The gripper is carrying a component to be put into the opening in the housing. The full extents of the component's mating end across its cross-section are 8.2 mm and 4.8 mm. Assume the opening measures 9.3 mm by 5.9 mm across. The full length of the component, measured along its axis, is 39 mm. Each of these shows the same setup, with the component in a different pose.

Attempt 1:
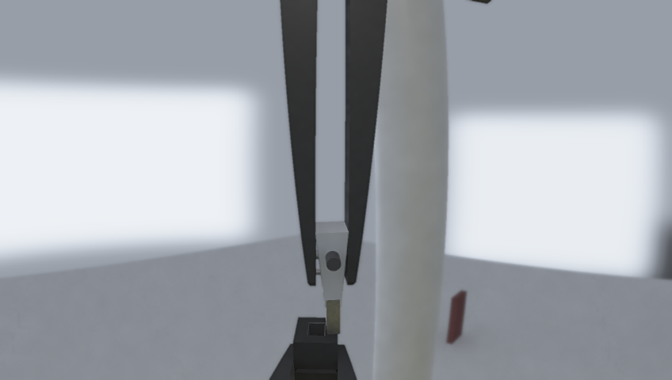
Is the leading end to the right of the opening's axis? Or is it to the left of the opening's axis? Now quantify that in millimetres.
Right, 6.1 mm

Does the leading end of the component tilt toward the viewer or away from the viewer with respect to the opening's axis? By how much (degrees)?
Away, 2°

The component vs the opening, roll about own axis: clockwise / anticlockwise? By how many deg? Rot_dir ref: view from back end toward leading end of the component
Anticlockwise, 4°
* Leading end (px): [333, 328]
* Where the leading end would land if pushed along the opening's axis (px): [333, 332]
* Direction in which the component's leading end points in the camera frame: [0.02, 0.99, 0.17]

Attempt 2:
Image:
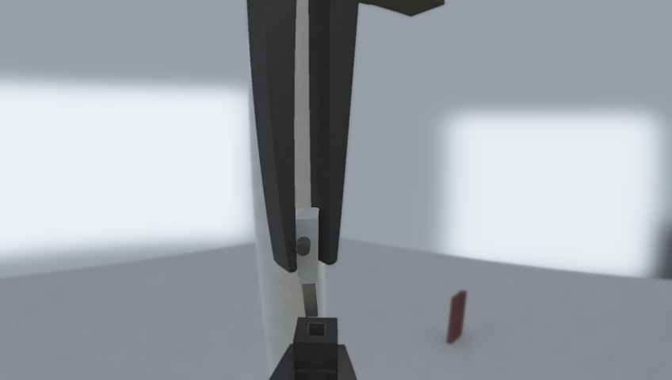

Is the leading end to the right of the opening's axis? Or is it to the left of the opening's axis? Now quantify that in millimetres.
Left, 1.5 mm

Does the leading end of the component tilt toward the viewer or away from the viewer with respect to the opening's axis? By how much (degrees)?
Away, 5°

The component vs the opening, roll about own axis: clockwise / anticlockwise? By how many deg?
Anticlockwise, 1°
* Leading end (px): [312, 311]
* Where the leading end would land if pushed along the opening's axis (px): [312, 322]
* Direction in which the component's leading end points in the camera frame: [0.06, 0.97, 0.22]

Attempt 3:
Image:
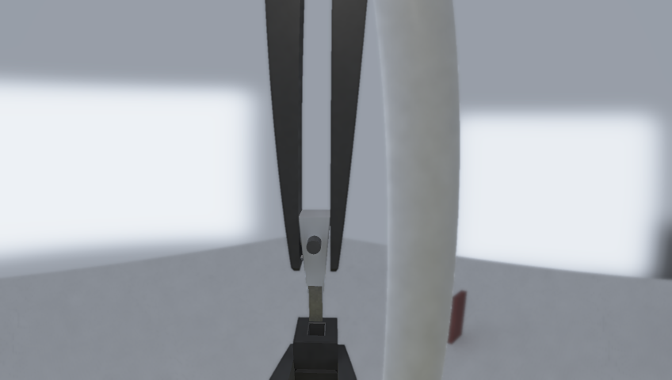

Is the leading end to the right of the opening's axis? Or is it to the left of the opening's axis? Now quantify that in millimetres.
0.0 mm

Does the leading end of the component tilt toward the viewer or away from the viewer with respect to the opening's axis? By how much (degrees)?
0°

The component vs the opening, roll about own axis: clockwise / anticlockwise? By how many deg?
0°
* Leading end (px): [316, 316]
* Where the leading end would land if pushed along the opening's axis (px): [316, 328]
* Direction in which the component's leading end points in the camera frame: [-0.01, 0.99, 0.13]

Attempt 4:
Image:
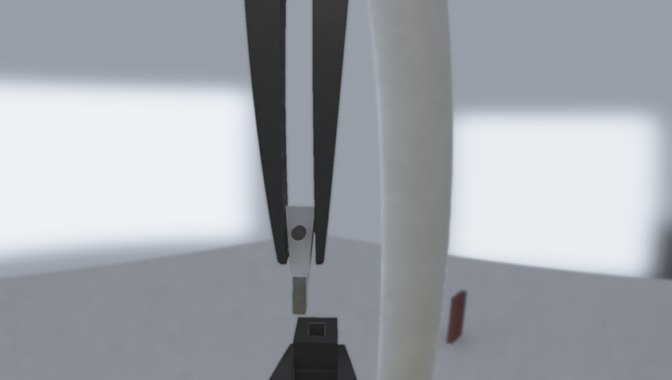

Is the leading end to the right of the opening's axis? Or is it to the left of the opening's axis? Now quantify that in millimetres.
Left, 6.0 mm

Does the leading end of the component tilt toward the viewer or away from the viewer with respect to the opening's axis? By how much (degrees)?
Toward, 8°

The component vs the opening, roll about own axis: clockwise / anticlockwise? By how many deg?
0°
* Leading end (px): [300, 311]
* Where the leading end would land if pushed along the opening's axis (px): [300, 326]
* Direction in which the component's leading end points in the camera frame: [-0.03, 1.00, -0.01]

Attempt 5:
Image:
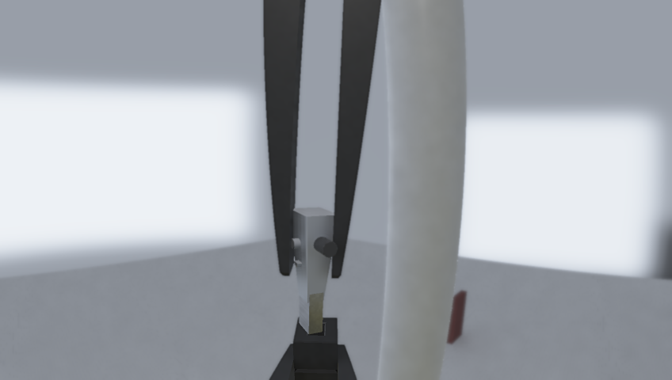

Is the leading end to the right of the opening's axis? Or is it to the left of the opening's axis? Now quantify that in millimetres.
Left, 2.1 mm

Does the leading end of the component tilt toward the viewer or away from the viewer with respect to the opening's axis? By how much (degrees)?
Toward, 1°

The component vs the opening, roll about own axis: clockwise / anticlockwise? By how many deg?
Anticlockwise, 27°
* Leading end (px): [310, 327]
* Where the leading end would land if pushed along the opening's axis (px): [310, 348]
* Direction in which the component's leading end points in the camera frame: [-0.04, 0.99, 0.11]

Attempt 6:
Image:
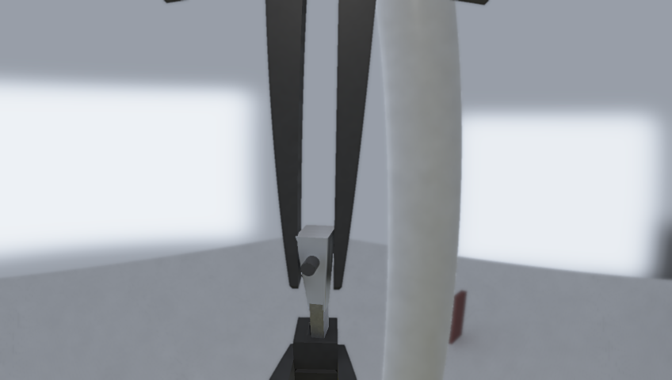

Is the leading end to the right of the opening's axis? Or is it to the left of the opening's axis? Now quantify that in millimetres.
Right, 1.4 mm

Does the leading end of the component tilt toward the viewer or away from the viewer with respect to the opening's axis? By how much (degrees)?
Away, 3°

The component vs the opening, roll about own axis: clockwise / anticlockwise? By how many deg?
Clockwise, 11°
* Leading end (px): [320, 332]
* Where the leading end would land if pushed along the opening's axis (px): [320, 333]
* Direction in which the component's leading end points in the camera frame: [0.02, 0.98, 0.18]
